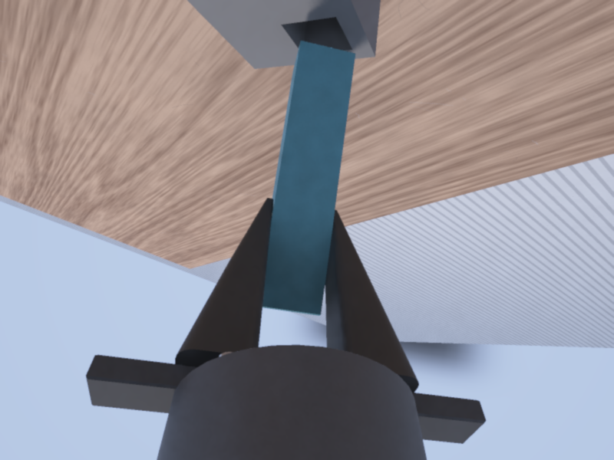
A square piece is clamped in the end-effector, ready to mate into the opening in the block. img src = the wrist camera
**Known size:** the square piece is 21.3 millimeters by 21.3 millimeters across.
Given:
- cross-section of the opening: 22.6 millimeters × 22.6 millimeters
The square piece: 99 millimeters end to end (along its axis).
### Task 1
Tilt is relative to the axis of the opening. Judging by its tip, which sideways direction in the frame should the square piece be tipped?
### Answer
Left
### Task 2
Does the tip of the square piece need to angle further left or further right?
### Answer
Further left
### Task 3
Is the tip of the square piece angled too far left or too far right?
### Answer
Too far right
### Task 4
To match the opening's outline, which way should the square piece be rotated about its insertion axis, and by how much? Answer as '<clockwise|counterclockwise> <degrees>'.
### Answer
counterclockwise 31
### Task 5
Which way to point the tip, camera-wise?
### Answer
Toward the camera.
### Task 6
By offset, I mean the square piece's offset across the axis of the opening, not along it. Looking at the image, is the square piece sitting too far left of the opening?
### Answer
No
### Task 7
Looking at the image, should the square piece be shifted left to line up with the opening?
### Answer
Yes
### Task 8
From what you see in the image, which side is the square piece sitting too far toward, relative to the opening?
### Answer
The right
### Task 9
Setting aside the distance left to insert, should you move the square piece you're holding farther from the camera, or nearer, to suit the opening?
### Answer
Farther
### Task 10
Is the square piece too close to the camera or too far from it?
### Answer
Too close
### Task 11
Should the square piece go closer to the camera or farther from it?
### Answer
Farther
